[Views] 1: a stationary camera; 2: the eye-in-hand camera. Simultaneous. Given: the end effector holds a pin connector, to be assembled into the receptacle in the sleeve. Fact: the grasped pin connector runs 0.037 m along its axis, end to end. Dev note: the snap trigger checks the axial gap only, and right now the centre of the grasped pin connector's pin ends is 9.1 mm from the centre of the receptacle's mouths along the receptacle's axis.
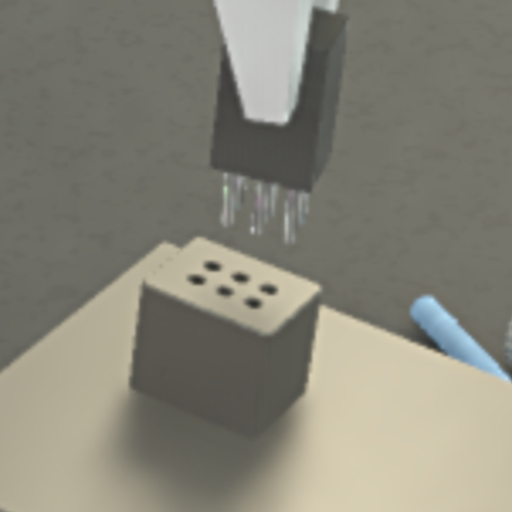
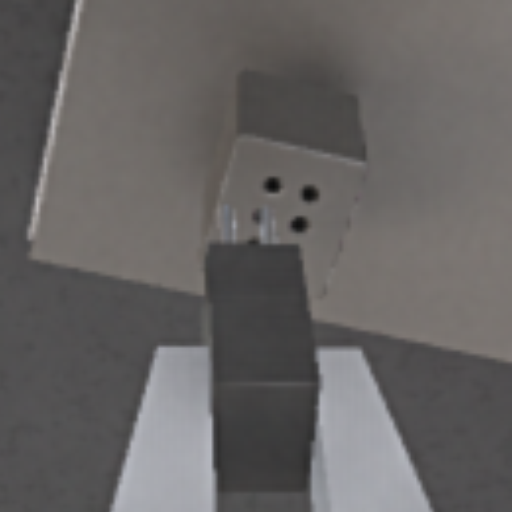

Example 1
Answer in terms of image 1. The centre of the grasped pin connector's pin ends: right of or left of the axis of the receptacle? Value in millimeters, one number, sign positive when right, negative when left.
3.2
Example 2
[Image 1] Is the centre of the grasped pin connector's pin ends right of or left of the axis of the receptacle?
right
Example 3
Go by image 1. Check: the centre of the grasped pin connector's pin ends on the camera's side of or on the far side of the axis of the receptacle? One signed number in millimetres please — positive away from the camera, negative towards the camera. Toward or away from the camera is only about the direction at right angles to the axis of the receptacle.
4.6
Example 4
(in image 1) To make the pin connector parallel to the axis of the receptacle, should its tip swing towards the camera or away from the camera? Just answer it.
towards
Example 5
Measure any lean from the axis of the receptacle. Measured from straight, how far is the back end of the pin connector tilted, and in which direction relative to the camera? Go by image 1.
4°, toward the camera
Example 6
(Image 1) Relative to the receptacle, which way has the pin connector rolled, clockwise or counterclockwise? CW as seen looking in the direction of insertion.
counterclockwise
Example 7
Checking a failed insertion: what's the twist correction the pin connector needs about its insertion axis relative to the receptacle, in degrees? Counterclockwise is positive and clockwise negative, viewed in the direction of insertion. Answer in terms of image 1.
-12°
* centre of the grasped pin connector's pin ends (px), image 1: (262, 222)
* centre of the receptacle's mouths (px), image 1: (232, 284)
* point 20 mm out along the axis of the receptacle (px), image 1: (248, 174)
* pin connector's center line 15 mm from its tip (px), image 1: (272, 142)
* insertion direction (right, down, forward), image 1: [-0.11, 0.85, 0.51]
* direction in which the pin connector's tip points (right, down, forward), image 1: [-0.09, 0.82, 0.56]
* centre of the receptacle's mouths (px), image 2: (281, 221)
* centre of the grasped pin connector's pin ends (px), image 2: (244, 245)
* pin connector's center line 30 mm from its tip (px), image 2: (259, 397)
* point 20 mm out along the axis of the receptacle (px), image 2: (284, 310)
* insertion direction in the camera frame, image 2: [0.06, -0.60, 0.80]
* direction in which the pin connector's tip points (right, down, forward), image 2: [-0.01, -0.60, 0.80]
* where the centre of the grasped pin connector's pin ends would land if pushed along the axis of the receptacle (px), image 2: (244, 207)
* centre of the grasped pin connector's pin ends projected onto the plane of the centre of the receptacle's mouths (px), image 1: (255, 272)
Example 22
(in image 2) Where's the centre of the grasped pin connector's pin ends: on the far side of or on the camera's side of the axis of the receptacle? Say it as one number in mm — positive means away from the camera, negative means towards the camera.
-2.4
